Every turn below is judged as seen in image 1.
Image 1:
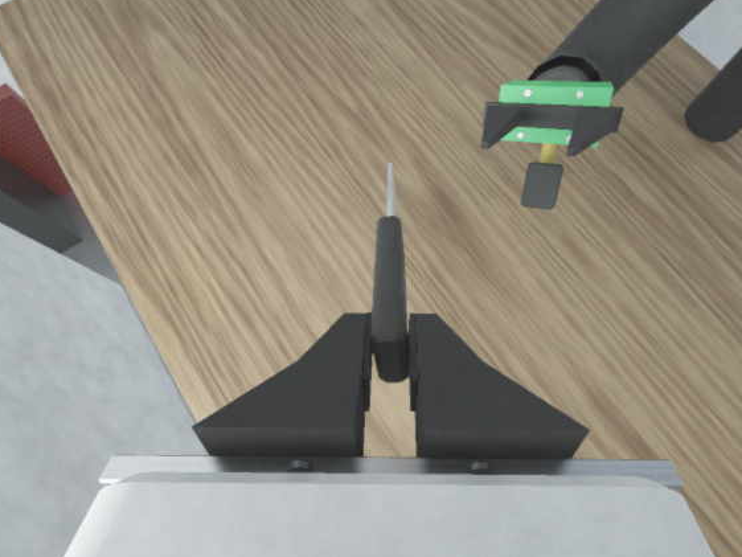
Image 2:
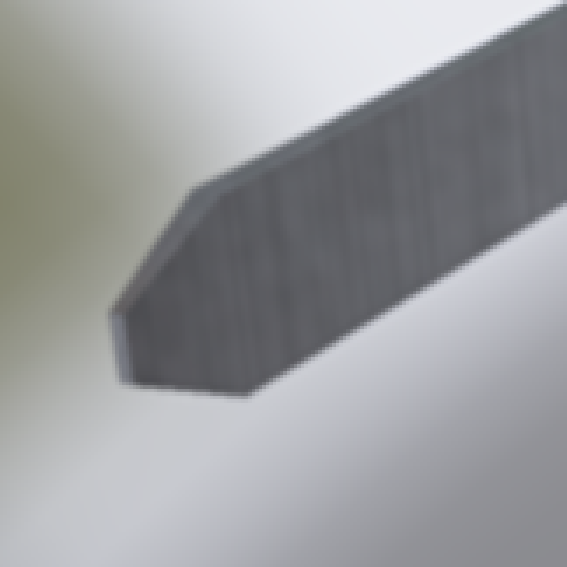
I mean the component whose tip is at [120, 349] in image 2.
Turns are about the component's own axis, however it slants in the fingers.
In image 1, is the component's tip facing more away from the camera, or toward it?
away
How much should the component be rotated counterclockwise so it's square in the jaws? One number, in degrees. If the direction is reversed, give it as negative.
-7
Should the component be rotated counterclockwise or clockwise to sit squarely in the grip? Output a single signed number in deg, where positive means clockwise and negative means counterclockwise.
7
